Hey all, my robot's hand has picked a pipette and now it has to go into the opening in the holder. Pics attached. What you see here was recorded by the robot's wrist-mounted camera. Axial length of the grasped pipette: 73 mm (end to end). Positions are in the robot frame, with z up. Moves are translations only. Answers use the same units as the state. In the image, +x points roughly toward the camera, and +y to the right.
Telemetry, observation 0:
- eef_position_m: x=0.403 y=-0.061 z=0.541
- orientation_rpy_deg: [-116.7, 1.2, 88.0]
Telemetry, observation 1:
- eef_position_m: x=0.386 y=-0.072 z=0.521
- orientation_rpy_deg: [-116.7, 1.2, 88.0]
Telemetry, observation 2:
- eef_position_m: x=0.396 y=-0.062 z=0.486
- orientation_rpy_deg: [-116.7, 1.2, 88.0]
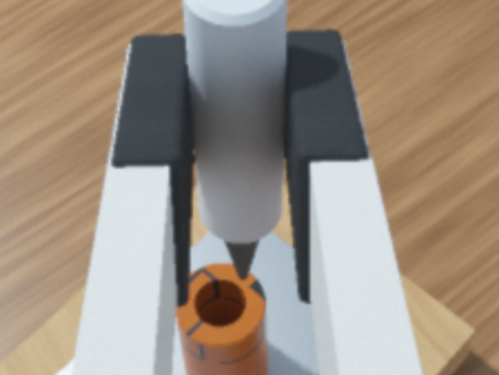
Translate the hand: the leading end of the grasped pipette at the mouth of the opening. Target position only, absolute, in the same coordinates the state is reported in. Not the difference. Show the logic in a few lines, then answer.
Now at x=0.396 y=-0.062 z=0.486
Move by x=-0.001 y=-0.004 z=-0.011
x: 0.396 - 0.001 = 0.395
y: -0.062 - 0.004 = -0.066
z: 0.486 - 0.011 = 0.475
So: x=0.395 y=-0.066 z=0.475

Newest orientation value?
[-116.7, 1.2, 88.0]

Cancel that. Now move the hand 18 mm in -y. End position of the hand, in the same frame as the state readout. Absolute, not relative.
x=0.396 y=-0.080 z=0.486
